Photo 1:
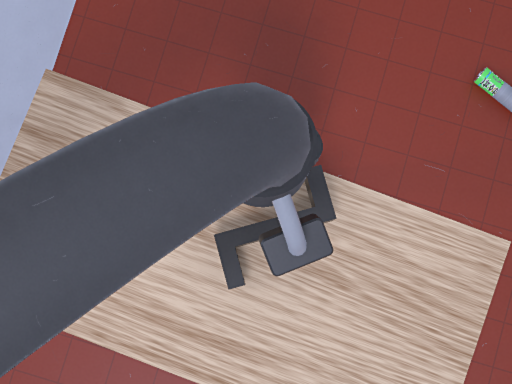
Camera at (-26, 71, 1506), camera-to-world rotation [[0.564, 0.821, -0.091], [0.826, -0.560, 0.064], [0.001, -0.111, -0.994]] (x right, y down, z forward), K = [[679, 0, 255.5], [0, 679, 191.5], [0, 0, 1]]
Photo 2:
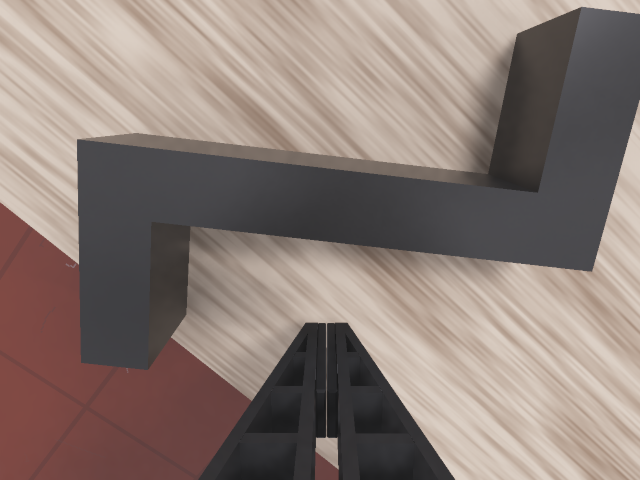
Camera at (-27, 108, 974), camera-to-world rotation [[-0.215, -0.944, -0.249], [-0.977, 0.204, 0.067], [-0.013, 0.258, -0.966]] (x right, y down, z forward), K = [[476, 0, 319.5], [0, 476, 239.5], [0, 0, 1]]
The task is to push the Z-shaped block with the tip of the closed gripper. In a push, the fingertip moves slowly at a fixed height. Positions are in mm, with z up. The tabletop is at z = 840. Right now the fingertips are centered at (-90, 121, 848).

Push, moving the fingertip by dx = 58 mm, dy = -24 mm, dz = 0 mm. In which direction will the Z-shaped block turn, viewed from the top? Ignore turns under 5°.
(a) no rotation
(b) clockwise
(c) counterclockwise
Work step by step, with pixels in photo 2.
The push goes from (326, 341) to (368, 122).
In photo 2, it goes mostly up.
The center of mass is at (340, 195). Projected to the push's height, it's at (339, 190).
The push's line passes right of the center of mass.
Pushing up, right of the center of mass, turns it counterclockwise.
Answer: c
